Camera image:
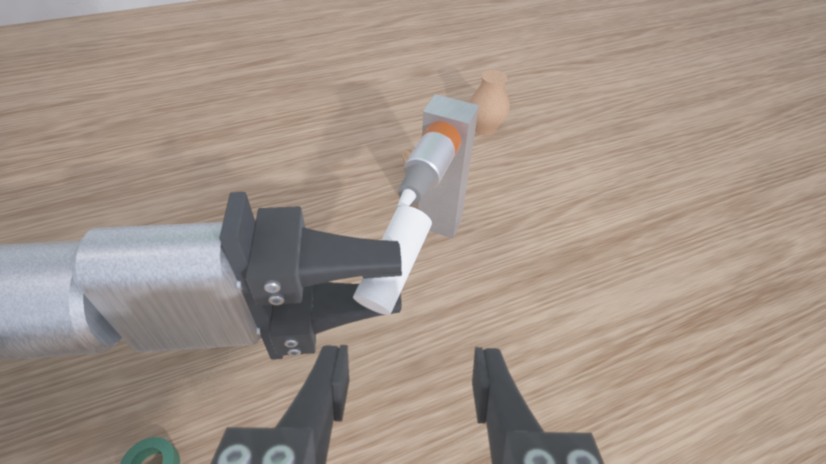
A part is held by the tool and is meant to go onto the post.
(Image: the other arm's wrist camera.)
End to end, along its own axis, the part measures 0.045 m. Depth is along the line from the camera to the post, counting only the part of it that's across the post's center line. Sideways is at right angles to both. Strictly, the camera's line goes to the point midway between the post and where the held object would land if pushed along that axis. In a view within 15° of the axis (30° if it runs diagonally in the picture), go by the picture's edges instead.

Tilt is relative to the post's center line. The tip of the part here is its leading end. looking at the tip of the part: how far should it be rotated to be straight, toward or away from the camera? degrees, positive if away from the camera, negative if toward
+16°

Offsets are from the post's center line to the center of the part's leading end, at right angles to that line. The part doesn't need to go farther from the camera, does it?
Yes, it does.

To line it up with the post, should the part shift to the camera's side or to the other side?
the other side

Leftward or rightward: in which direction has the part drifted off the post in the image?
Rightward
